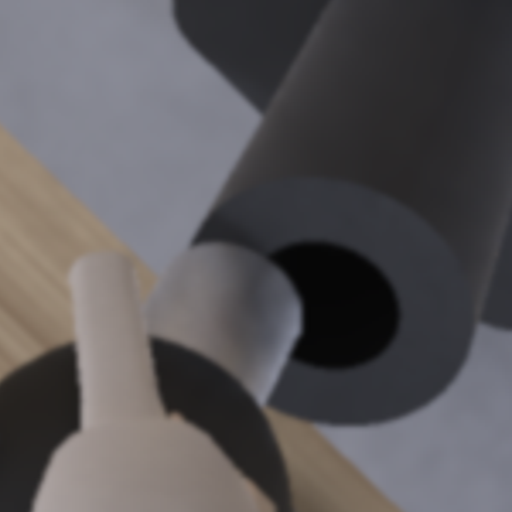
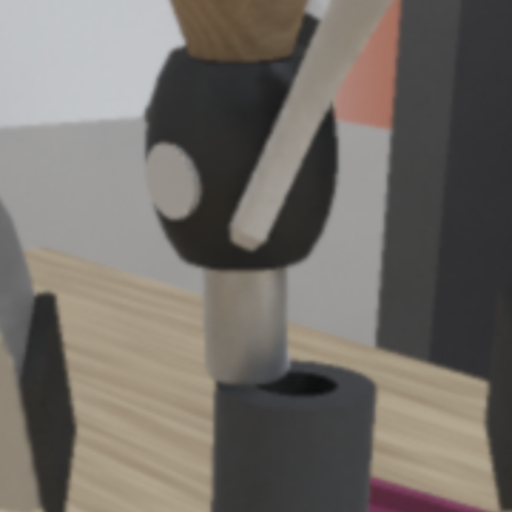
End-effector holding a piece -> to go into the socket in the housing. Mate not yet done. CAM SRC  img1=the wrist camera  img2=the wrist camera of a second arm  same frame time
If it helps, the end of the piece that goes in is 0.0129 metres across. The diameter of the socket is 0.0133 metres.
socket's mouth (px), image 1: [323, 306]
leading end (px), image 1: [231, 300]
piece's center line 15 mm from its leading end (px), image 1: [174, 404]
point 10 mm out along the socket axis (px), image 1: [296, 368]
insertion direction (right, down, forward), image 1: [0.41, -0.48, 0.78]
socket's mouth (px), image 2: [295, 383]
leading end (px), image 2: [246, 370]
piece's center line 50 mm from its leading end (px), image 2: [239, 32]
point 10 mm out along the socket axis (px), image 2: [299, 320]
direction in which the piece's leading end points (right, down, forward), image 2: [0.00, 0.87, 0.49]
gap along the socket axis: 2 mm
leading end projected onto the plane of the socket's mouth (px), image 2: [246, 380]
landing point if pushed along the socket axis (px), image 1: [236, 291]
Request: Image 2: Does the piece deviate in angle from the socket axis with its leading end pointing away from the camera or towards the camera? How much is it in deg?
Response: away, 4°
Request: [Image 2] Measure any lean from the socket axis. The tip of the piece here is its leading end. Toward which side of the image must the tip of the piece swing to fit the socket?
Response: Left
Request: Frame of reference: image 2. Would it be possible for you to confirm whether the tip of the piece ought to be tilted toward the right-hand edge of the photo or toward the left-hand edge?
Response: It ought to be tilted toward the left-hand edge.
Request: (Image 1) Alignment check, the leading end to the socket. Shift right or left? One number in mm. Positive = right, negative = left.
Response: +7
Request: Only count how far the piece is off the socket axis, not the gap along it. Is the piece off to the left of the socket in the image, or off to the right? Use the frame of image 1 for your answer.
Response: It's off to the left.
